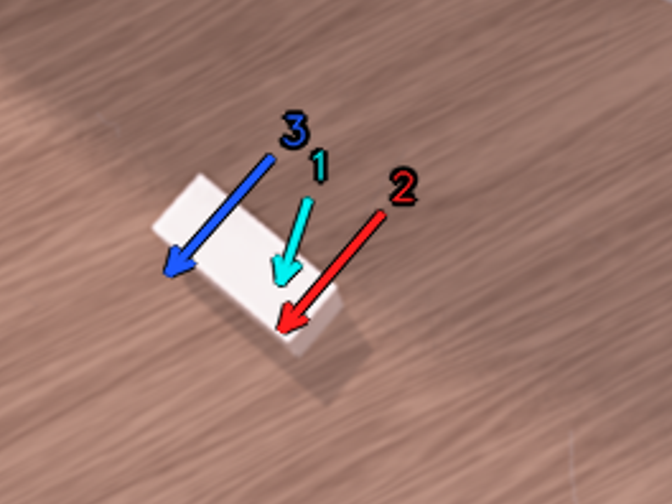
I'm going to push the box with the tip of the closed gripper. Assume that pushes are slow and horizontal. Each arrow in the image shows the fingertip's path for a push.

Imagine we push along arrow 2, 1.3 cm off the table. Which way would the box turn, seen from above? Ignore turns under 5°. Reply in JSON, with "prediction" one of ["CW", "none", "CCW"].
{"prediction": "CW"}
